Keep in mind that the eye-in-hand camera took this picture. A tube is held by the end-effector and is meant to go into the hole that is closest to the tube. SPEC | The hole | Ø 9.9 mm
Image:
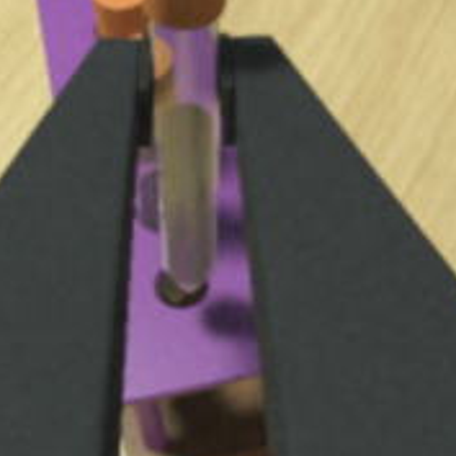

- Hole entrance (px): (182, 284)
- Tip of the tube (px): (190, 287)
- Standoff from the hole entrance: 8.1 mm
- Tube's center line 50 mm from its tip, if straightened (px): (167, 111)
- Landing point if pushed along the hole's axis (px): (193, 308)
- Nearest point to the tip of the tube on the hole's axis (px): (179, 262)

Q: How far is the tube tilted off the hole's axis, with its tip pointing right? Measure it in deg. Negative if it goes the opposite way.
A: -3

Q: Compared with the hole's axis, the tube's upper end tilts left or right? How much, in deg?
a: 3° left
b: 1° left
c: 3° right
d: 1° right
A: c

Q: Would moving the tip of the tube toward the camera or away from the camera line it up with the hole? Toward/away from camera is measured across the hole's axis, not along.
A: Away

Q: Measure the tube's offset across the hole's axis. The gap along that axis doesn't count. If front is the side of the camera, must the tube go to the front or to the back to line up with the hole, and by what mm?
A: To the back, 5.4 mm.

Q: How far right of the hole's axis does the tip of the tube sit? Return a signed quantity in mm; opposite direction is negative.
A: 1.4

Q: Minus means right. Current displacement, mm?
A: -1.4 mm

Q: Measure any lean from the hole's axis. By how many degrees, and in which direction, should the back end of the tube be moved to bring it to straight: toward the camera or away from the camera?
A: 2°, toward the camera

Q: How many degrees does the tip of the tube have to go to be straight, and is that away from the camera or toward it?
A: 2°, away from the camera
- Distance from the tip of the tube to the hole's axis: 5.6 mm
